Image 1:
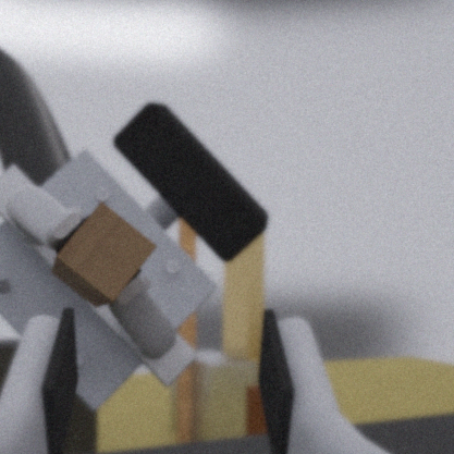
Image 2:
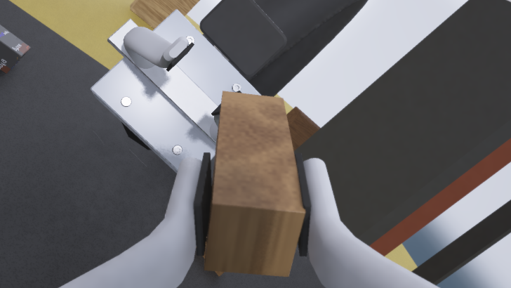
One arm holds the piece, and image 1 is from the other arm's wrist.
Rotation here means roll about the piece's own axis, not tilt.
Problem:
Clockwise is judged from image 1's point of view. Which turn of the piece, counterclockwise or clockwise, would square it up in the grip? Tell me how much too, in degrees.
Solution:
clockwise, 8°
